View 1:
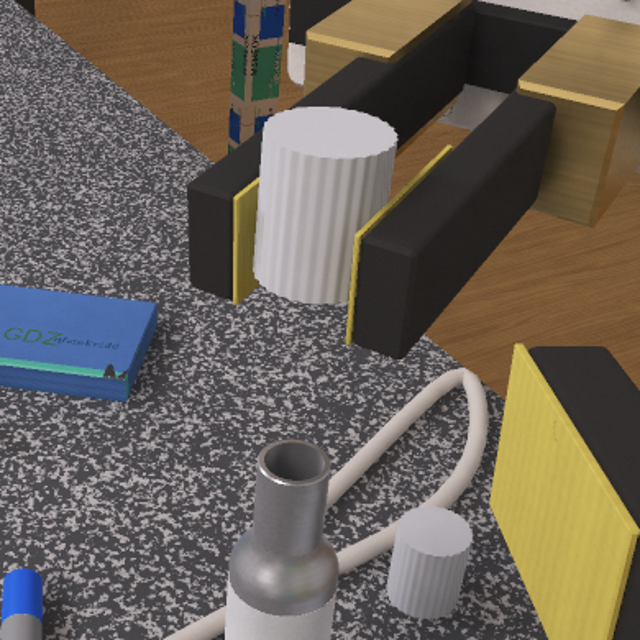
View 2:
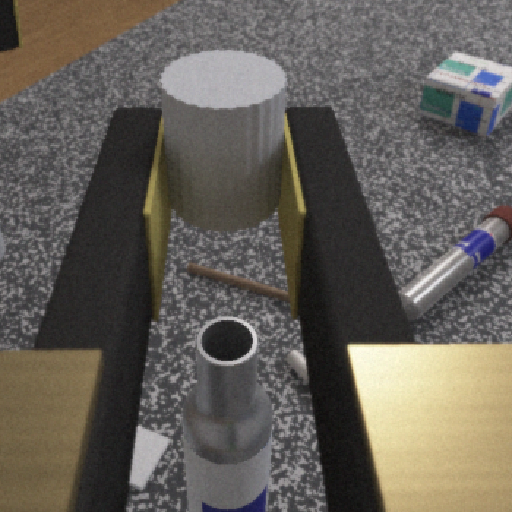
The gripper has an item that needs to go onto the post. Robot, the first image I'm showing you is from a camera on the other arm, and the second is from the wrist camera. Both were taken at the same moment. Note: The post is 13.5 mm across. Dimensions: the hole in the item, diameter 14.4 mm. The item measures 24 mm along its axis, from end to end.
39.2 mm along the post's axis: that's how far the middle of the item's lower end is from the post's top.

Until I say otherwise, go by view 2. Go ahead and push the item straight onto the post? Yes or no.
Yes. It's lined up and straight, so guide it straight on.
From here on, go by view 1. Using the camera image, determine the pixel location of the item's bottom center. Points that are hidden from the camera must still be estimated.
(314, 273)
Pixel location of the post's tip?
(294, 461)
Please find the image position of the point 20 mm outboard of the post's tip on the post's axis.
(303, 370)
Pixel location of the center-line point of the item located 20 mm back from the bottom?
(327, 154)
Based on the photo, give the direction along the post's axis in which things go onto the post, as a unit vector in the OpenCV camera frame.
[-0.03, 0.79, 0.62]
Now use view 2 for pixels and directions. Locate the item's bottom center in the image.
(224, 195)
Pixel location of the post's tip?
(227, 340)
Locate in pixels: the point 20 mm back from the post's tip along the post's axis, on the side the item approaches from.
(226, 272)
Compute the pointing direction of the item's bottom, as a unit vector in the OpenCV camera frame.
[0.00, 0.82, 0.58]
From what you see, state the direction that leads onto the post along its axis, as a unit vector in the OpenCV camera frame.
[-0.01, 0.83, 0.57]
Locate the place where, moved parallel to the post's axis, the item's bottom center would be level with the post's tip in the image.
(225, 340)
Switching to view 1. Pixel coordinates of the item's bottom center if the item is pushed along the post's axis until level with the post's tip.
(295, 461)
